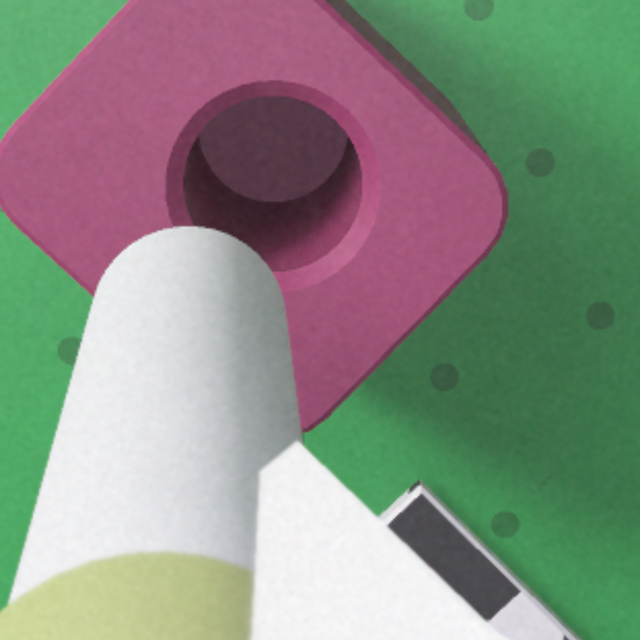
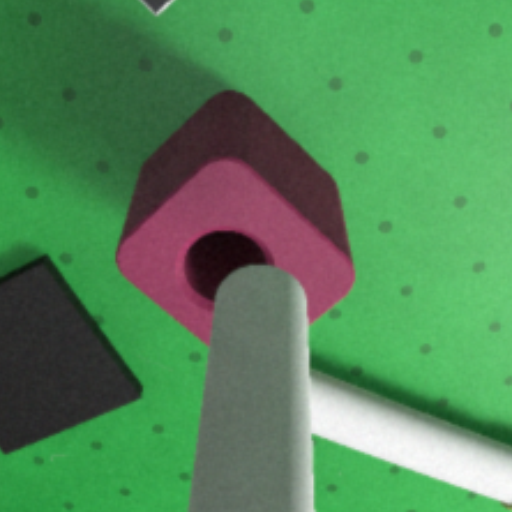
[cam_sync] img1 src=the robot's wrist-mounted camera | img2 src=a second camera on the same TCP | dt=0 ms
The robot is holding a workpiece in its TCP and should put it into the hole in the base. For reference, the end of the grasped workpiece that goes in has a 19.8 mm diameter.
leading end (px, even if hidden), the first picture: (188,319)
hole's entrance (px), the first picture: (273,187)
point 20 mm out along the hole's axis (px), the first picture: (272,221)
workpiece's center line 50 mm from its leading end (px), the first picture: (176,488)
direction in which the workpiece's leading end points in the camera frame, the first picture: [-0.04, -0.16, 0.99]
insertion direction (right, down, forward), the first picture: [-0.02, -0.15, 0.99]
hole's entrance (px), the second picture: (225,271)
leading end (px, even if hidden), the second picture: (261,302)
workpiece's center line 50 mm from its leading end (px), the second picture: (254,452)
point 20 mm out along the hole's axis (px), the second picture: (222,314)
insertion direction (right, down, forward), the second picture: [0.00, -0.44, 0.90]
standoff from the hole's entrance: 28 mm
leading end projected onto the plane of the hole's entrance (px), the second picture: (260,242)
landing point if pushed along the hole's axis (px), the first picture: (199,259)
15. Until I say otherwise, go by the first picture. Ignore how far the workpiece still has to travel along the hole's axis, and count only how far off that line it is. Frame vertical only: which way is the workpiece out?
Toward the bottom
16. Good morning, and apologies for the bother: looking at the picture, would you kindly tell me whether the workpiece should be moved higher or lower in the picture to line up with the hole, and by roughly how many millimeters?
Higher, by 8 mm
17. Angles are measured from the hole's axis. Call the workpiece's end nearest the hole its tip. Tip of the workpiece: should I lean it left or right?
Right.
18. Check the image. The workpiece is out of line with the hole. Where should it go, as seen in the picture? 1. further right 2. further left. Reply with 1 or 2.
1
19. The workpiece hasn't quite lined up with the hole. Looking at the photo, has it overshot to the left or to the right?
It has overshot to the left.
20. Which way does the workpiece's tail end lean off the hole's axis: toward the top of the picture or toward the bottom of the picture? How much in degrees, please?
0°
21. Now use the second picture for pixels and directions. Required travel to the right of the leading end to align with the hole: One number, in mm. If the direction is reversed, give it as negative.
-9
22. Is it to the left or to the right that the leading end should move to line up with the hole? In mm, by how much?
left, 9 mm
